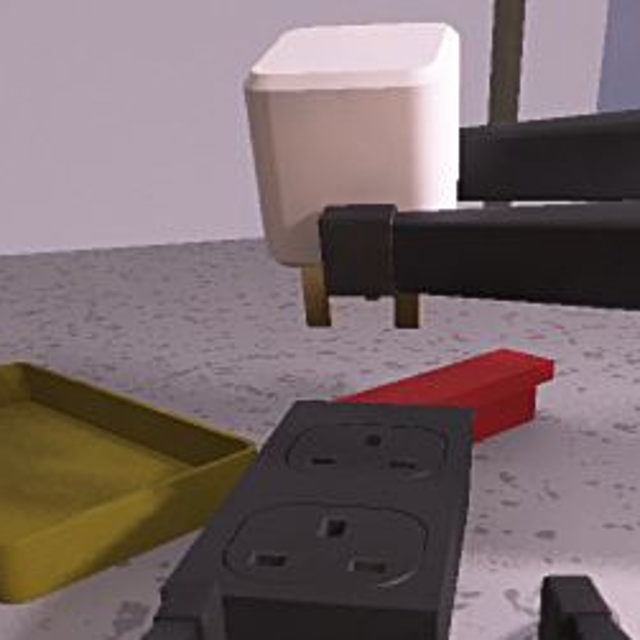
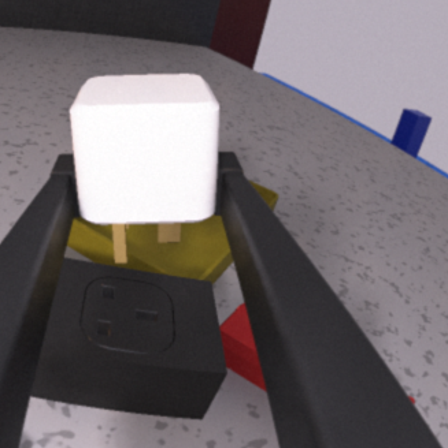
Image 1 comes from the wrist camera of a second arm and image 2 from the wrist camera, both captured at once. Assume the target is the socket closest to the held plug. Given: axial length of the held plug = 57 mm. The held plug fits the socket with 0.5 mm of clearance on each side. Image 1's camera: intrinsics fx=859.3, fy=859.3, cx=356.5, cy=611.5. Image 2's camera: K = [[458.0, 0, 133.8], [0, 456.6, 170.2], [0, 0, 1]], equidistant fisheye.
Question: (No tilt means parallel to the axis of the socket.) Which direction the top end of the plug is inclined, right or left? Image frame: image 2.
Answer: It is inclined to the left.
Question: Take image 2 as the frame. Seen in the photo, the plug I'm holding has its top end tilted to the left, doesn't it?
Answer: Yes
